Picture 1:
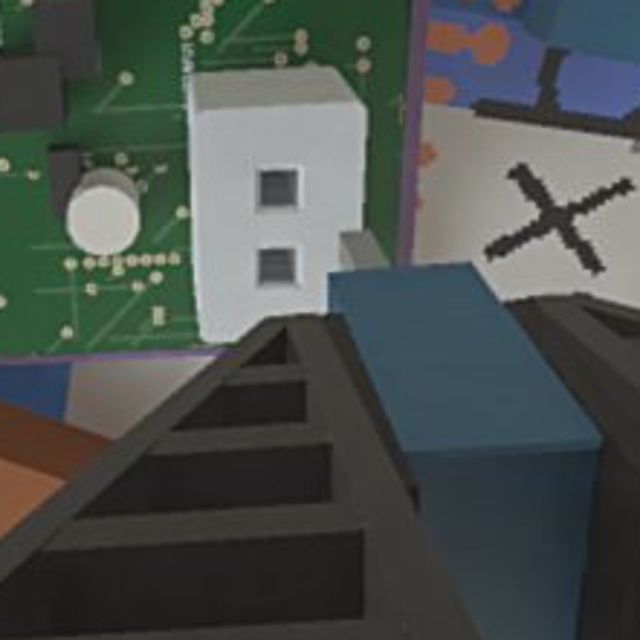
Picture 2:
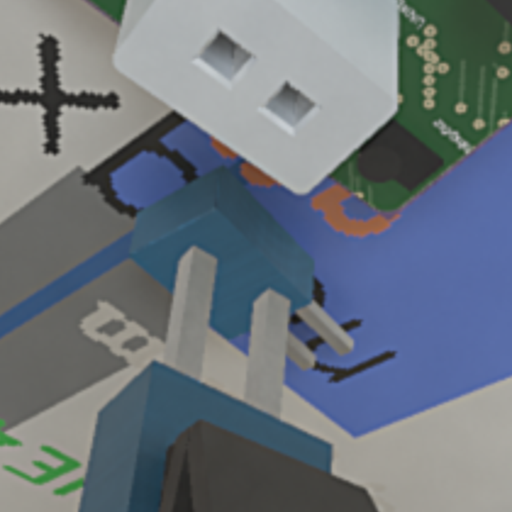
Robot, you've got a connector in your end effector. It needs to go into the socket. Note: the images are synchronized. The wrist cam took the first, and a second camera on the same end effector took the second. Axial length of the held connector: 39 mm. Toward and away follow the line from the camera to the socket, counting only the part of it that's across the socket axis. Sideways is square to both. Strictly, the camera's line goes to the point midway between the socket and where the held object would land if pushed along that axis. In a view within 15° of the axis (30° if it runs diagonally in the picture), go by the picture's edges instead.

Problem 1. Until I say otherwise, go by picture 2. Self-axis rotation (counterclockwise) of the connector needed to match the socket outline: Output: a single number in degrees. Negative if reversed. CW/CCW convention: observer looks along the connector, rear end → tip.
-2
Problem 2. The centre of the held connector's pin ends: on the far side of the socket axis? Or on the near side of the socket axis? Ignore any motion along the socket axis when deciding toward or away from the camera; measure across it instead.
Far side
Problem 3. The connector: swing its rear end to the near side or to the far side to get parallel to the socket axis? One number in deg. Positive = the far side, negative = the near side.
0
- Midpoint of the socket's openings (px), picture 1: (279, 229)
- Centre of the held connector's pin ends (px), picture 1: (353, 292)
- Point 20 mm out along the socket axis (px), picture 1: (306, 309)
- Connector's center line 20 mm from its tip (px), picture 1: (407, 413)
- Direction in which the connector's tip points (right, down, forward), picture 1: [0.01, -0.46, 0.89]
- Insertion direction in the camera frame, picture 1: [0.01, -0.46, 0.89]
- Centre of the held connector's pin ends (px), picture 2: (236, 281)
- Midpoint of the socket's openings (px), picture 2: (258, 85)
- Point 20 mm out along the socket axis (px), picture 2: (240, 231)
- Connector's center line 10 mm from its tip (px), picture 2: (225, 368)
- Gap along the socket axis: 22.1 mm
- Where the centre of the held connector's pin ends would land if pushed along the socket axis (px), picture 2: (255, 120)
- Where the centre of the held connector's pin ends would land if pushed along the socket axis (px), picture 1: (314, 205)
